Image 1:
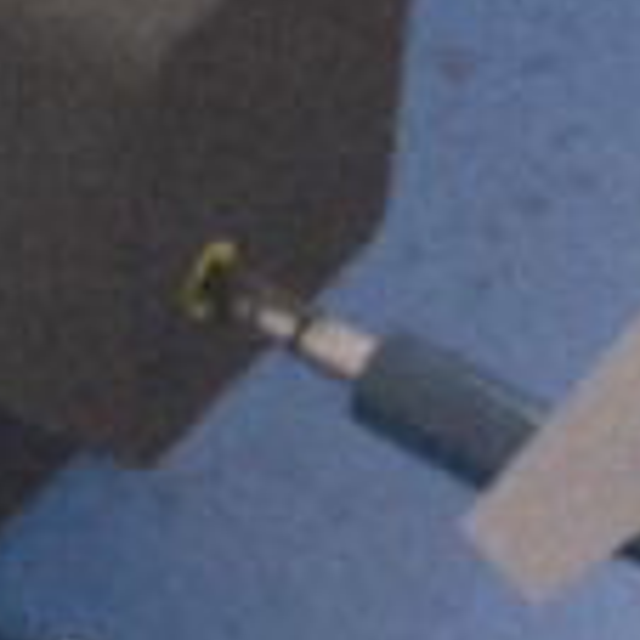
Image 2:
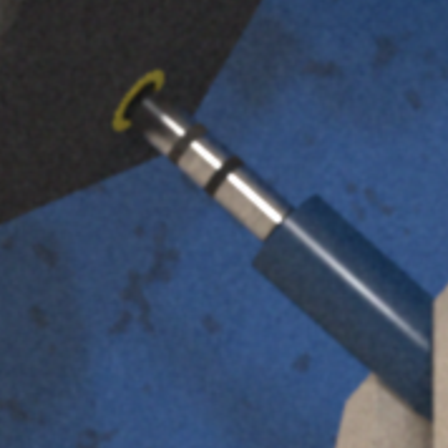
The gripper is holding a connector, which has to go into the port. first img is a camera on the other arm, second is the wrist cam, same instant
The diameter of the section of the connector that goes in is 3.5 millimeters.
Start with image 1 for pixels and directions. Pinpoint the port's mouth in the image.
(209, 279)

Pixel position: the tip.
(213, 280)

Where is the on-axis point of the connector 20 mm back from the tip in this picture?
(454, 415)

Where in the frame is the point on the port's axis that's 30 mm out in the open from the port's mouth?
(598, 462)

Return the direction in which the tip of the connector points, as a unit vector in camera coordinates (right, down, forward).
[-0.79, -0.49, 0.38]

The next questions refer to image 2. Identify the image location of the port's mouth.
(138, 100)

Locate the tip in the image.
(141, 102)

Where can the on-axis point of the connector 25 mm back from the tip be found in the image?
(397, 330)

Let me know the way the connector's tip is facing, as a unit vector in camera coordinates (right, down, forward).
[-0.75, -0.67, -0.01]

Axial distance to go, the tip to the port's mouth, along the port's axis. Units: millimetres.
0.3 mm

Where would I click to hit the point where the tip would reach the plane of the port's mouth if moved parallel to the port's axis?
(138, 100)

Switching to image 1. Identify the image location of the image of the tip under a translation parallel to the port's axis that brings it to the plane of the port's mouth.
(209, 279)

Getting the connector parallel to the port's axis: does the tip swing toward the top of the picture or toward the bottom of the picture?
Down

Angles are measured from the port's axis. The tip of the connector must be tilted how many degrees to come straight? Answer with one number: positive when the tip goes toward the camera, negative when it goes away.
+3.1°

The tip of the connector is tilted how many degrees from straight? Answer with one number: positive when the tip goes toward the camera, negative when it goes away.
-3.1°

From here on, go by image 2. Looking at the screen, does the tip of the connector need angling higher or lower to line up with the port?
Lower

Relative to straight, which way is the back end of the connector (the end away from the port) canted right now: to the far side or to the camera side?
Far side

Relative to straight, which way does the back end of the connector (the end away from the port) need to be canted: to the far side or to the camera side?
Camera side
